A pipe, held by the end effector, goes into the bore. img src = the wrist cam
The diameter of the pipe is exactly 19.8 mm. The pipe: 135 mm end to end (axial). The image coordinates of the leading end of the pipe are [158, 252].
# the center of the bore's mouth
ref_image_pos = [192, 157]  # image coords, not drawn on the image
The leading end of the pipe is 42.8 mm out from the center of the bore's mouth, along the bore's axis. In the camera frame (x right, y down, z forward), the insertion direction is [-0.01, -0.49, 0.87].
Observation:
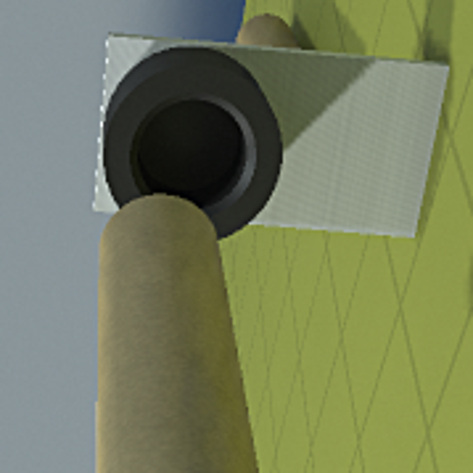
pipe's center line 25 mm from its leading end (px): [164, 320]
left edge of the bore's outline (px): [138, 157]
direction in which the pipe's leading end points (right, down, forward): [0.00, -0.57, 0.82]
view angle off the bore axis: 14°
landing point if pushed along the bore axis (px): [149, 183]

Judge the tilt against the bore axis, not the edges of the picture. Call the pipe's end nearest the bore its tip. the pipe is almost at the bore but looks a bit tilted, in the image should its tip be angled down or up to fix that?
its tip should be angled down.

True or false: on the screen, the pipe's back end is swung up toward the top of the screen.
False

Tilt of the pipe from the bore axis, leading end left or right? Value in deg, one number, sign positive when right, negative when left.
0

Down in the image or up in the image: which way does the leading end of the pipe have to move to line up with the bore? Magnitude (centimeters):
0.49 cm up

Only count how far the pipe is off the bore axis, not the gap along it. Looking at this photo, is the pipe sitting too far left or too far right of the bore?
It's sitting too far left.
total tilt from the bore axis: 6°
